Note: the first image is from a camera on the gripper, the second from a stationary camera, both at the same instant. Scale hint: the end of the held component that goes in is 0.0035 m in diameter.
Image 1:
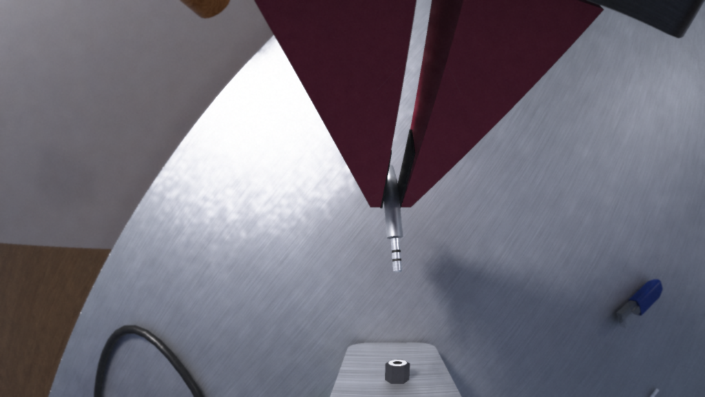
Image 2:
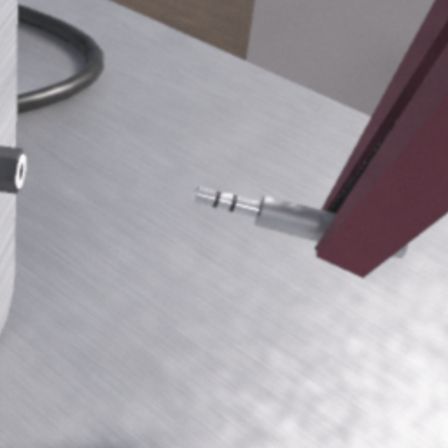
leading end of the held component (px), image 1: (397, 272)
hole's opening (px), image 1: (397, 362)
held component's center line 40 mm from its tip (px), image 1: (389, 177)
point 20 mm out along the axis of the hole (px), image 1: (398, 315)
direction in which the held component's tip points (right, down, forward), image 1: [0.05, 0.94, -0.32]
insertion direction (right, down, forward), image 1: [0.00, 0.99, -0.14]
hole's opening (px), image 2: (21, 171)
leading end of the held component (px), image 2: (194, 193)
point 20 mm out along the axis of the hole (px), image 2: (111, 183)
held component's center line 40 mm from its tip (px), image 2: (382, 242)
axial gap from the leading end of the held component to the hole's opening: 38 mm
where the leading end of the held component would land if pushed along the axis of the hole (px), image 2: (21, 171)
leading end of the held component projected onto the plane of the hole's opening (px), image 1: (396, 362)
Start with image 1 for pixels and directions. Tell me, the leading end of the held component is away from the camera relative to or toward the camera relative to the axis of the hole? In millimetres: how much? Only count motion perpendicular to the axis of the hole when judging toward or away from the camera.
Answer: 0 mm
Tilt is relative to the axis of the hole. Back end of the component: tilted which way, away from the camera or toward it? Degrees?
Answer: Away from the camera, 10°
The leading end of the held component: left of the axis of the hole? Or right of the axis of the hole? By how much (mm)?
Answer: 0 mm
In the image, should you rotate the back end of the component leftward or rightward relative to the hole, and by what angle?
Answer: Rightward, 4°
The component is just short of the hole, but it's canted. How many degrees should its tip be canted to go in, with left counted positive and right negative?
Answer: +4°
